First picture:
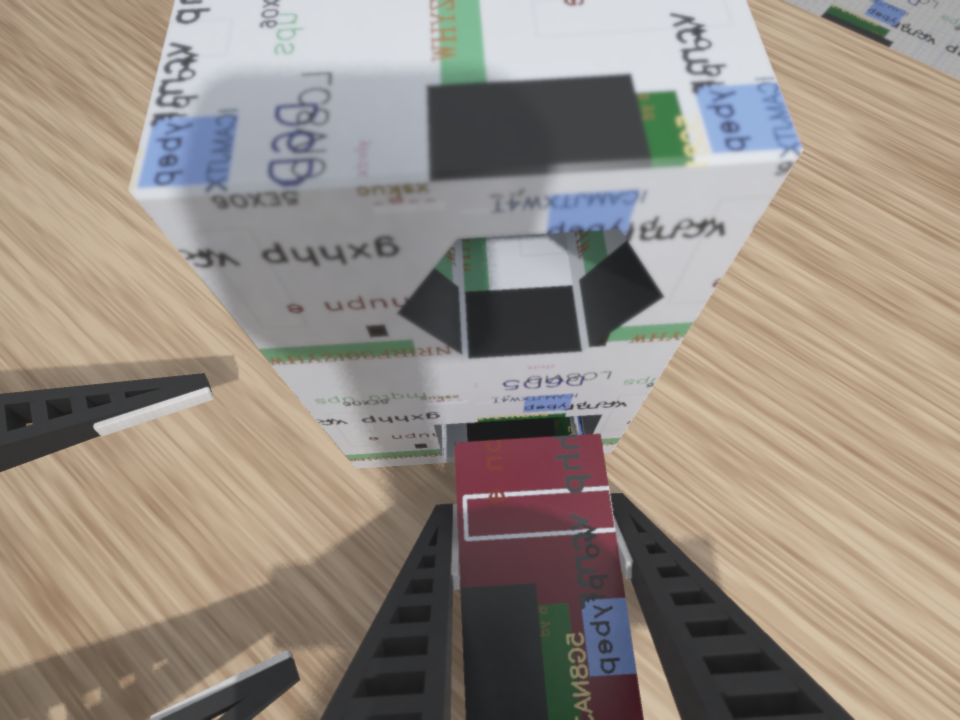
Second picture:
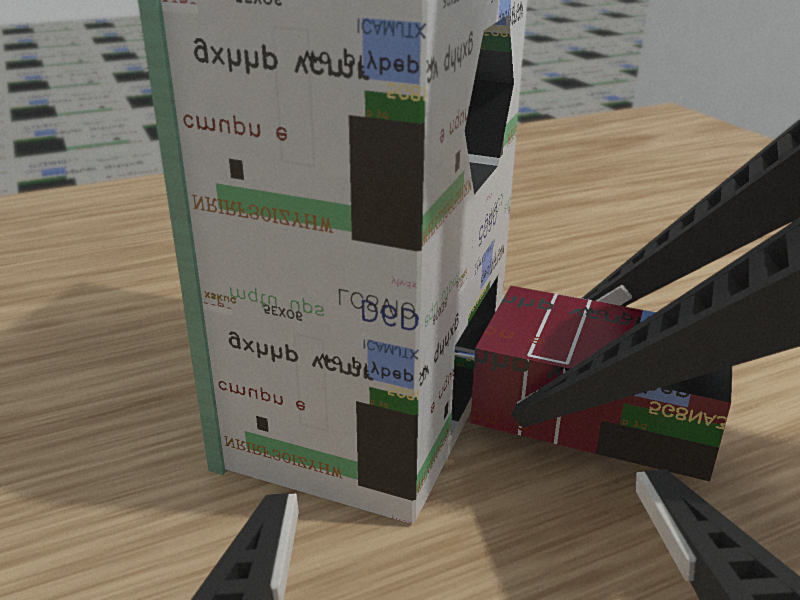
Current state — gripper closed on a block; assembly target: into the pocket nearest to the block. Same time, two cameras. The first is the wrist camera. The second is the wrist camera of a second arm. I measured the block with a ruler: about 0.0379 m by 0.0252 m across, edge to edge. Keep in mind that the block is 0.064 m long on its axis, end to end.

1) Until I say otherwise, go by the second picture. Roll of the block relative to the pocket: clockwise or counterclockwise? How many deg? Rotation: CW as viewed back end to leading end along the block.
0.0°
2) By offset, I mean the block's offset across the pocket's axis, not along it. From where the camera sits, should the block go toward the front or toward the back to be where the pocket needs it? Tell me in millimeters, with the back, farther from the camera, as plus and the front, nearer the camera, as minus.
-1.8 mm
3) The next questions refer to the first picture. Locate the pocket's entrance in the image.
(516, 437)
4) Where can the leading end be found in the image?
(525, 451)
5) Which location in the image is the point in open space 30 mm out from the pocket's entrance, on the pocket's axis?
(525, 549)
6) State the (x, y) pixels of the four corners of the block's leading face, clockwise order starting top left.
(454, 442), (600, 433), (587, 459), (459, 467)
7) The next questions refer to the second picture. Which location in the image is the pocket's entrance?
(475, 352)
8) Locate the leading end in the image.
(491, 351)
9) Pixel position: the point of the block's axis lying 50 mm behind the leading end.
(667, 389)
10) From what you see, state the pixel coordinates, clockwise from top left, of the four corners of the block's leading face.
(510, 285), (504, 354), (470, 423), (475, 348)
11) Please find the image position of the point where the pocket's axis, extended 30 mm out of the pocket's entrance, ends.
(577, 374)
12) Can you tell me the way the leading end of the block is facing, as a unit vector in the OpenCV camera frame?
[-0.93, -0.19, 0.31]
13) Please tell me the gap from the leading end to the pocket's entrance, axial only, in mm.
4.1 mm
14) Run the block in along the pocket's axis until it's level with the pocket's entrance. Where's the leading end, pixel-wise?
(477, 348)
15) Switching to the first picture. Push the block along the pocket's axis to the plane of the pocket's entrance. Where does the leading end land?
(523, 437)
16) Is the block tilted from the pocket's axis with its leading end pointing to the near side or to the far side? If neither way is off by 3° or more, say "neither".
neither
